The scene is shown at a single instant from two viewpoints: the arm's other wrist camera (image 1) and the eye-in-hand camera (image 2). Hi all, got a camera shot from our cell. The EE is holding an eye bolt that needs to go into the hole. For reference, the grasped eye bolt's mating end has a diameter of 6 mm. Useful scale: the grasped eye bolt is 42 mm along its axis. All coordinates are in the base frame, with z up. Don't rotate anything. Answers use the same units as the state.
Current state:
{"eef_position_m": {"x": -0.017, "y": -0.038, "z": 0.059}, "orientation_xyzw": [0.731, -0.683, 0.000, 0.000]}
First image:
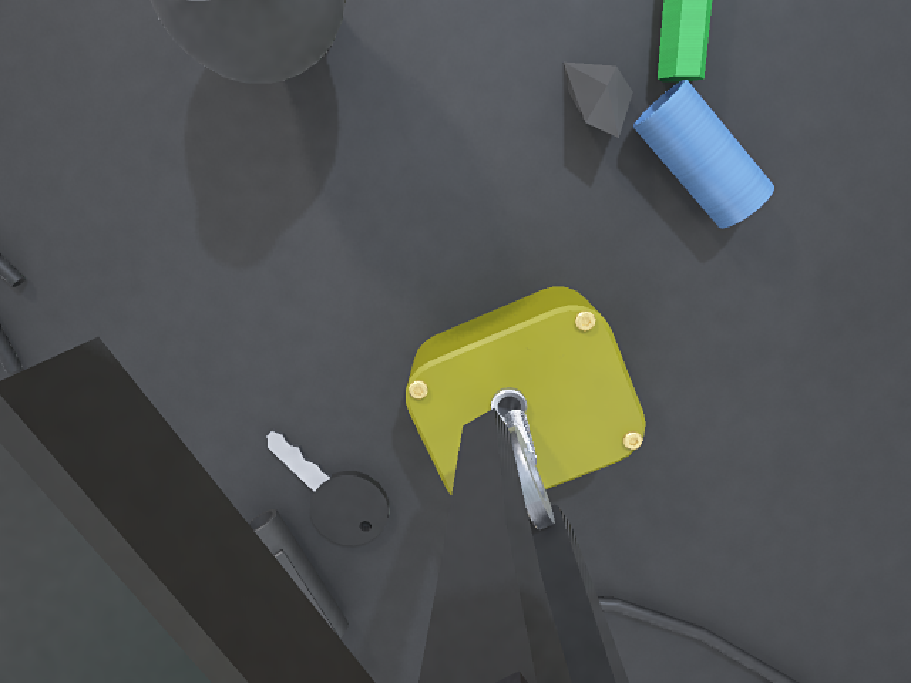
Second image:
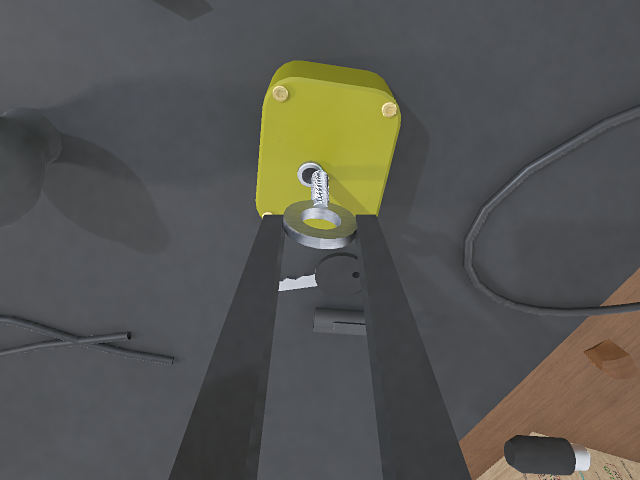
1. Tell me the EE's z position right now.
0.059 m

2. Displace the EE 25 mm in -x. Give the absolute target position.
{"x": -0.042, "y": -0.038, "z": 0.059}

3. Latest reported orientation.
[0.731, -0.683, 0.000, 0.000]
